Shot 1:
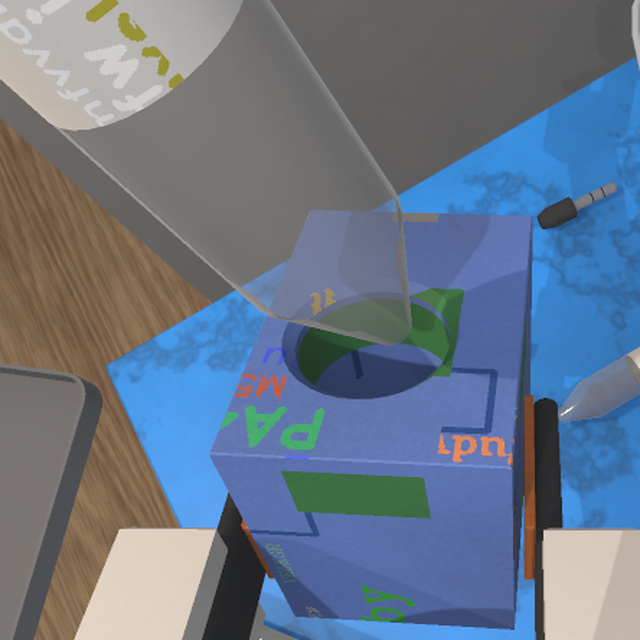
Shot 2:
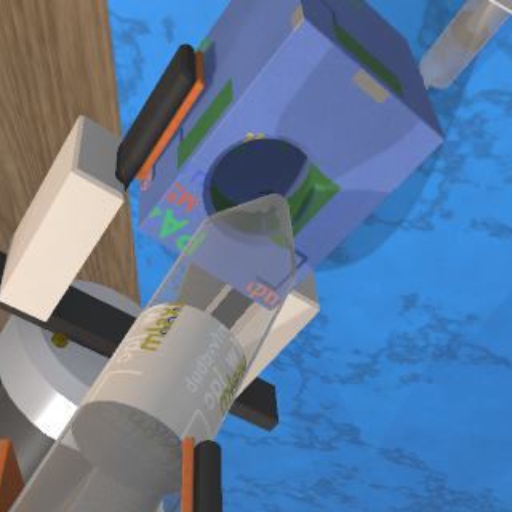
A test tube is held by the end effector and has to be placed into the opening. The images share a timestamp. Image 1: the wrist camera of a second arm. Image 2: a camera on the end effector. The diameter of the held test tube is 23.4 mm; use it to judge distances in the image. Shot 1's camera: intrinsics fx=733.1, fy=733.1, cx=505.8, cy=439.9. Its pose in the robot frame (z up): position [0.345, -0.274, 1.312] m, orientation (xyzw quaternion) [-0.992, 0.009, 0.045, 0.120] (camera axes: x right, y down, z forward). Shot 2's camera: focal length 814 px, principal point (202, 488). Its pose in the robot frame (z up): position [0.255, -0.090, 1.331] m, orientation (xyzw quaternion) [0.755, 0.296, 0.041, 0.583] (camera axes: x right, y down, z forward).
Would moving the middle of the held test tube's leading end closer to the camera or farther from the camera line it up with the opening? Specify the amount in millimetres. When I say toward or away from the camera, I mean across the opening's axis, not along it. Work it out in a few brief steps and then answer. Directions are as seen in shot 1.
Shot 1: tip at (394, 329), opening at (371, 333)
Shot 2: tip at (276, 205), opening at (263, 193)
Let g be the gap along the axis, d the offset away from shot 1's camera, and s the offset to the right in shot 1
s ≈ 3.6 mm
In shot 1 it looks 0.1 mm out along the axis: 0.75 g + 0.66 d - 0.01 s = 0.1
In shot 2 it looks 3.0 mm out along the axis: 0.53 g - 0.75 d + 0.41 s = 3.0
Solving: g = 1.2 mm, d = -1.2 mm
So: farther, 1.2 mm
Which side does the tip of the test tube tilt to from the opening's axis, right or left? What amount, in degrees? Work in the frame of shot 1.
right, 21°
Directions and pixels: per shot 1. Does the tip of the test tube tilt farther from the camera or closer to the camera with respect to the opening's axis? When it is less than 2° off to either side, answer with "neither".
farther
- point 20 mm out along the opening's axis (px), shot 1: (347, 222)
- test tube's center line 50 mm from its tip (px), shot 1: (154, 49)
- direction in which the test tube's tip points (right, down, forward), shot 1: [0.33, 0.40, 0.86]
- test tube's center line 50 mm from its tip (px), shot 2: (192, 347)
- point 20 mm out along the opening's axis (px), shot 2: (269, 246)
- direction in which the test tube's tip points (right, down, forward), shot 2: [0.37, -0.74, 0.56]
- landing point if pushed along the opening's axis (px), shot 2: (275, 202)
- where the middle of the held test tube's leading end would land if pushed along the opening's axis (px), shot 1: (395, 335)
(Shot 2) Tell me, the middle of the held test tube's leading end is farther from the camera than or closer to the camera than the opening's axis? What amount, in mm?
farther, 2.8 mm
